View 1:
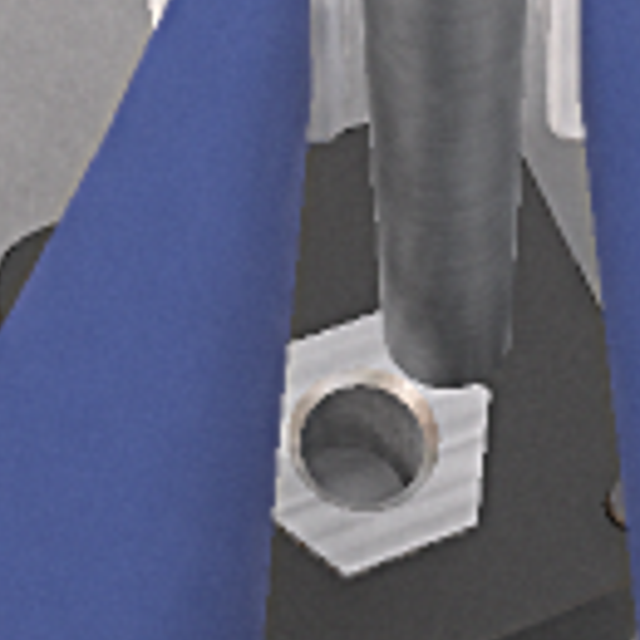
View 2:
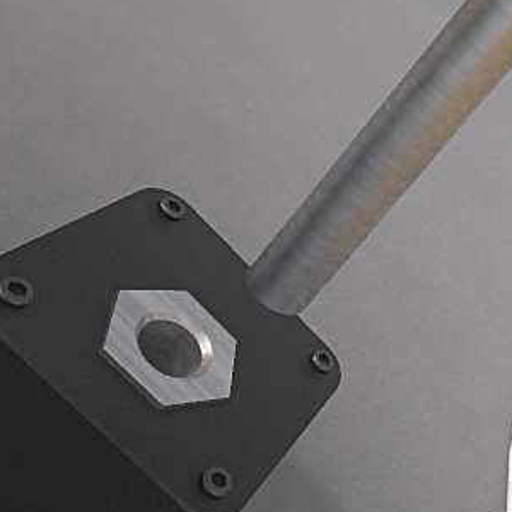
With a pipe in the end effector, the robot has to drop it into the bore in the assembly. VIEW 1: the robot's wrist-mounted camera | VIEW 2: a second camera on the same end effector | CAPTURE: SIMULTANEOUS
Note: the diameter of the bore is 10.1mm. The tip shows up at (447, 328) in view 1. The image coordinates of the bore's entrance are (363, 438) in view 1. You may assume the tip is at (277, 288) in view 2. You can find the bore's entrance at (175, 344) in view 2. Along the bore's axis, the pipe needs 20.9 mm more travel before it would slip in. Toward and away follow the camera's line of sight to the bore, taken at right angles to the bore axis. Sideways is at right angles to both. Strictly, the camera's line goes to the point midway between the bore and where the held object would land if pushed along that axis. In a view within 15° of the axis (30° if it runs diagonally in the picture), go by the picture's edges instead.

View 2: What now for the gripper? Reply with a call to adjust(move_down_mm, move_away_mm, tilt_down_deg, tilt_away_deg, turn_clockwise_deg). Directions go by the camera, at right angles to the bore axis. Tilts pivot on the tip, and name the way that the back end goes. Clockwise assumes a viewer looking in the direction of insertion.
adjust(-3.5, 1.8, 8, -1, 0)
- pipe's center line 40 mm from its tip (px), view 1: (444, 54)
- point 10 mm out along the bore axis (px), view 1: (377, 386)
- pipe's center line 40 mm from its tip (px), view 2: (452, 79)
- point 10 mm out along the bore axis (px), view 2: (217, 307)
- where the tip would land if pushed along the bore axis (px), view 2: (186, 367)
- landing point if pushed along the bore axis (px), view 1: (413, 442)
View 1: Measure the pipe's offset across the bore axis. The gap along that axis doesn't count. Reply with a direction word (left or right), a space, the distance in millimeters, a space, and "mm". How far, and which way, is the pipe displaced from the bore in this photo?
right 3.9 mm
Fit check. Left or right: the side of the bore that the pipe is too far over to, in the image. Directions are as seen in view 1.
Right
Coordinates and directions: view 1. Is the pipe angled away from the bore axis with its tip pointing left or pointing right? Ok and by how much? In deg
right, 7°
